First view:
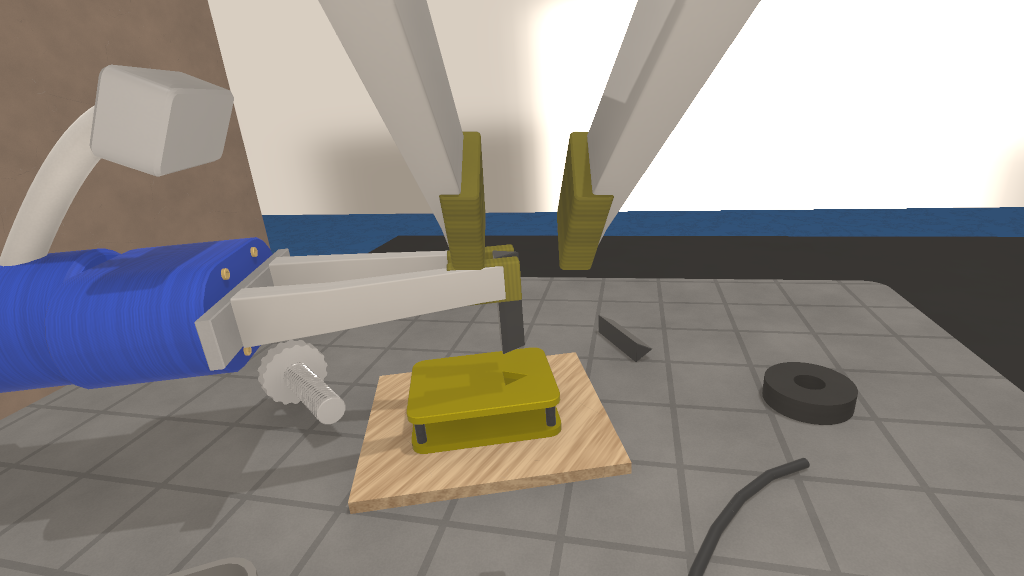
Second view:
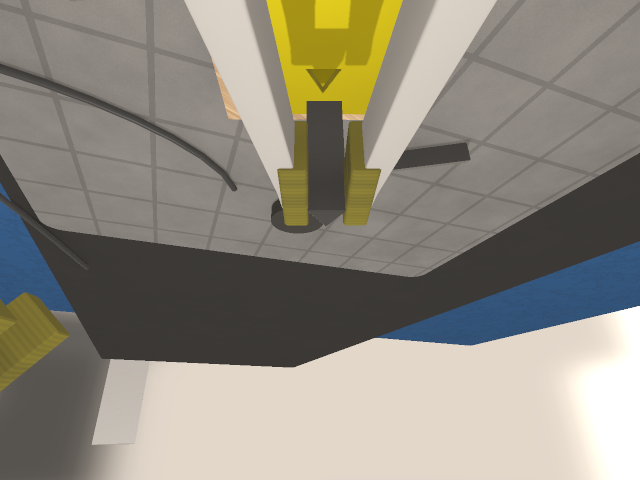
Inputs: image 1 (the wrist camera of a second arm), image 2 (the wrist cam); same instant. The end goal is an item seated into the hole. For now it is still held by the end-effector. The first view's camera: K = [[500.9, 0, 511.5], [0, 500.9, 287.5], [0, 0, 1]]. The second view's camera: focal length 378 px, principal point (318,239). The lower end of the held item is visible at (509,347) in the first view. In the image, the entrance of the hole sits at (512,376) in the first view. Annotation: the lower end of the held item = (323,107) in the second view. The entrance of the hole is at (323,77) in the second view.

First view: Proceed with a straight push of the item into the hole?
Yes. It's lined up and straight, so slide it straight in.
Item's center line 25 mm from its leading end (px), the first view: (505,303)
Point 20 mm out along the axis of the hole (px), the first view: (509,343)
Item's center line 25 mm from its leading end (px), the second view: (325,156)
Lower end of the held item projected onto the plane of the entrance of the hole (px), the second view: (323,77)
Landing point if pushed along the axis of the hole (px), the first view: (511,376)

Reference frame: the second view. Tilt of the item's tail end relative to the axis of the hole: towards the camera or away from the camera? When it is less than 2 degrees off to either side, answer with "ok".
ok
